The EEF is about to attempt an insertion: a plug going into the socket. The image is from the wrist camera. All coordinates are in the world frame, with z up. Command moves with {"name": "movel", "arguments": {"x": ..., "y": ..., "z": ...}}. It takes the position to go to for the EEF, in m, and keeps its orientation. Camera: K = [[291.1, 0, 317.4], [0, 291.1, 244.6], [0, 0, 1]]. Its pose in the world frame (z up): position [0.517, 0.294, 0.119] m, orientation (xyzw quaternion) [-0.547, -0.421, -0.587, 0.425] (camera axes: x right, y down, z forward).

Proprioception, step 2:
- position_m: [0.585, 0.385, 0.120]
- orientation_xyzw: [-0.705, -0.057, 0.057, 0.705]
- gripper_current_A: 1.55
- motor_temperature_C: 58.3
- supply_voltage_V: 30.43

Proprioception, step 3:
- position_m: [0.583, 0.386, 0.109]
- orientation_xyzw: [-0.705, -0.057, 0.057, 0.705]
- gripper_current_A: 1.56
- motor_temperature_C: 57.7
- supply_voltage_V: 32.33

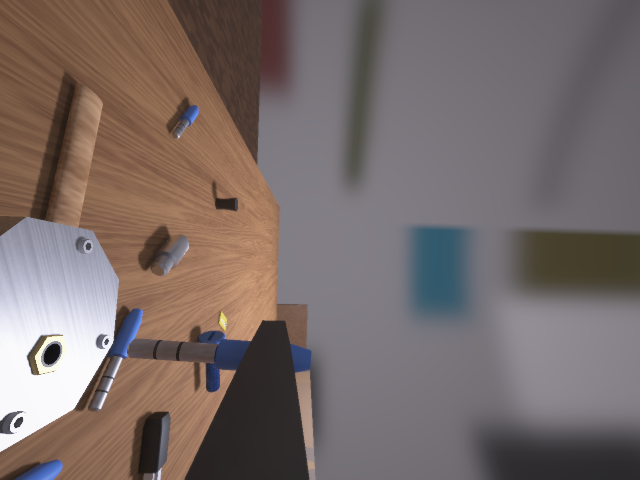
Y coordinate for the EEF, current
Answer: 0.386
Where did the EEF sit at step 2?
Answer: [0.585, 0.385, 0.120]
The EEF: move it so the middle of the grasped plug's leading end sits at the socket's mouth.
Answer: {"name": "movel", "arguments": {"x": 0.586, "y": 0.387, "z": 0.082}}
